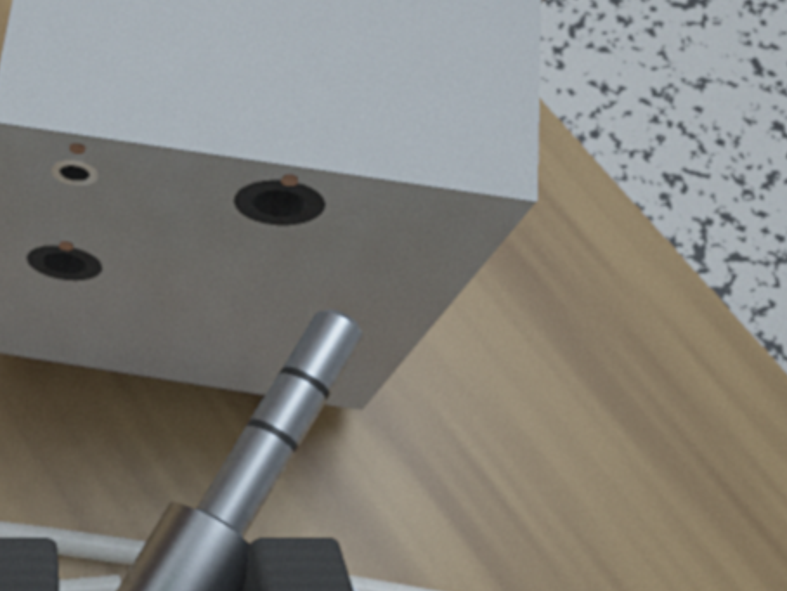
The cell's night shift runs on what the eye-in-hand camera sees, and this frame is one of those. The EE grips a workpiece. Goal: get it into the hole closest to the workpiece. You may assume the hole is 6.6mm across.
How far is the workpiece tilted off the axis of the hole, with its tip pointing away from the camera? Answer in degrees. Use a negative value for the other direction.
-2
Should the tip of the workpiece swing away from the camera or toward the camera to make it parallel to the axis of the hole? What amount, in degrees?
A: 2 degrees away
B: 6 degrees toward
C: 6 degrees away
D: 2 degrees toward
A
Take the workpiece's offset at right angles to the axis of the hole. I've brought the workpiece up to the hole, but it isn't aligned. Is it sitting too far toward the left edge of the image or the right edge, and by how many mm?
The right edge, 8.8 mm
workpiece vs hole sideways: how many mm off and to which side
8.8 mm, right
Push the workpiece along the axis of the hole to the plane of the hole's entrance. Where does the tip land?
[351, 213]
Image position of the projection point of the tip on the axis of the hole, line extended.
[268, 309]
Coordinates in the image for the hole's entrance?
[279, 203]
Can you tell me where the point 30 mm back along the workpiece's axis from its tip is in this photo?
[215, 531]
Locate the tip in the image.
[342, 320]
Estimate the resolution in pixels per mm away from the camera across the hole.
4.1
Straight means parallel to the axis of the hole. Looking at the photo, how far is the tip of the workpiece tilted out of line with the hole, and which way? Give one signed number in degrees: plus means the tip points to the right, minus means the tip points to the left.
24°
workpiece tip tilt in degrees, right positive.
24
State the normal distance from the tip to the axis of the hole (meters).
0.0089 m
